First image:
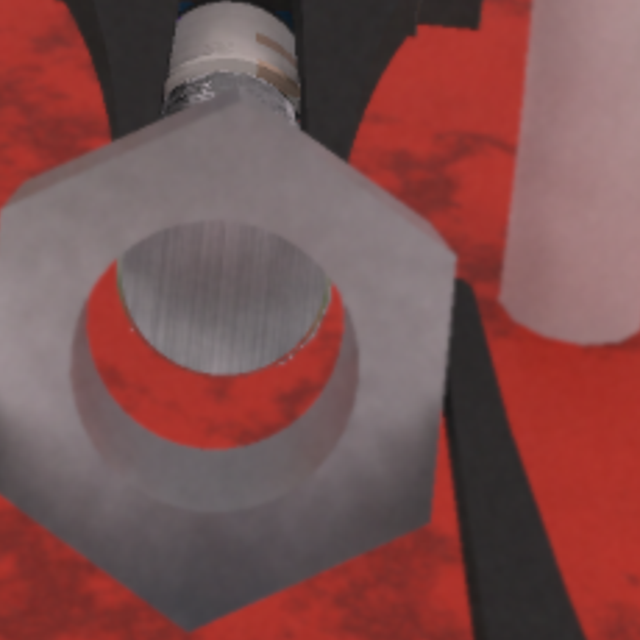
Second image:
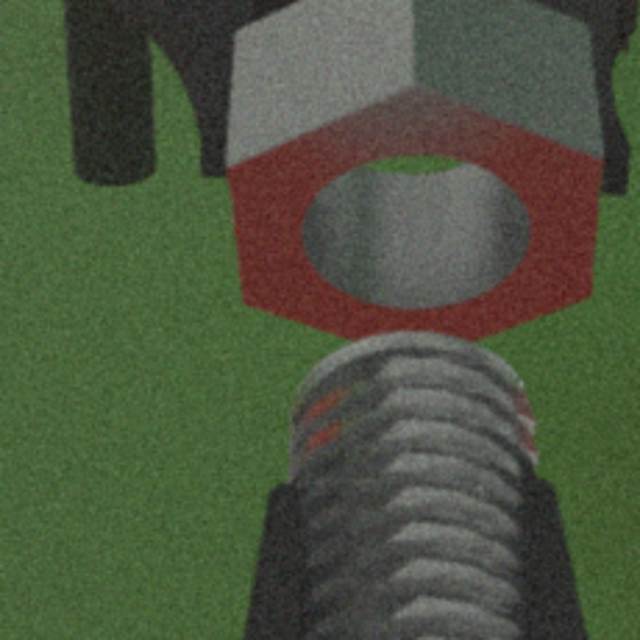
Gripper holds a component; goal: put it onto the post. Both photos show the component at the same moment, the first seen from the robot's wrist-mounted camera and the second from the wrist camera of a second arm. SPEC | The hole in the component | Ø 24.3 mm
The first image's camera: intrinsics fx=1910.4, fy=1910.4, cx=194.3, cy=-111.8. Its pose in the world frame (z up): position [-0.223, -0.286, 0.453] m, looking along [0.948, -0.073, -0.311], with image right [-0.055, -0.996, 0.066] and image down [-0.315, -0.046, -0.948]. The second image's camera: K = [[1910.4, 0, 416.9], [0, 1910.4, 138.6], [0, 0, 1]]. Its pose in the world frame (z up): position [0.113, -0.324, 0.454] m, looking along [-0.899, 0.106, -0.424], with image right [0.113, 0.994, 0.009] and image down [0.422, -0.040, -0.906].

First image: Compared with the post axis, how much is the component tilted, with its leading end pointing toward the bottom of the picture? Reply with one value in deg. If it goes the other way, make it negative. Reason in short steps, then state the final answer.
Leading end at (215, 319)
20 mm back along its center line: (214, 364)
If it were straight, that would be at (212, 388)
The difference has a component of 23.4 px toward the top of the picture
At about 11.7 px/mm, that's 23.4 / 11.7 = 2.0 mm
Its tail end leans asin(2.0 / 20) = 6° that way, so its leading end points toward the bottom of the picture
=> 6

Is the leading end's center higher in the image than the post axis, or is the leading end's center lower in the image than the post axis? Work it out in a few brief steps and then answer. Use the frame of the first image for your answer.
Leading end at (215, 319), post at (223, 274)
Gap along the axis ≈ 23.2 mm
Pushed straight on, it lands at (217, 256)
Its miss has a component of 17.8 px toward the top of the picture
Scale that way ≈ 9.25 px/mm
Offset = 17.8 / 9.25 = 1.9 mm
=> Higher

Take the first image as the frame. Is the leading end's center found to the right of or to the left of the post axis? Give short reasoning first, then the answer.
Leading end at (215, 319), post at (223, 274)
Gap along the axis ≈ 23.2 mm
Pushed straight on, it lands at (217, 256)
Its miss has a component of 6.4 px left
Scale that way ≈ 9.39 px/mm
Offset = 6.4 / 9.39 = 0.7 mm
=> Left
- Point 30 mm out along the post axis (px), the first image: (221, 362)
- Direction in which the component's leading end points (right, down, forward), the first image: [0.01, 0.04, 1.00]
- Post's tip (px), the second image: (411, 411)
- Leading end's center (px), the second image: (416, 235)
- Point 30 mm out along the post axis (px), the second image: (407, 206)
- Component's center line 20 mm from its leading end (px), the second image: (413, 103)
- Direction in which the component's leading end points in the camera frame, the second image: [0.02, 0.71, -0.70]
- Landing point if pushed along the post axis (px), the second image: (420, 397)
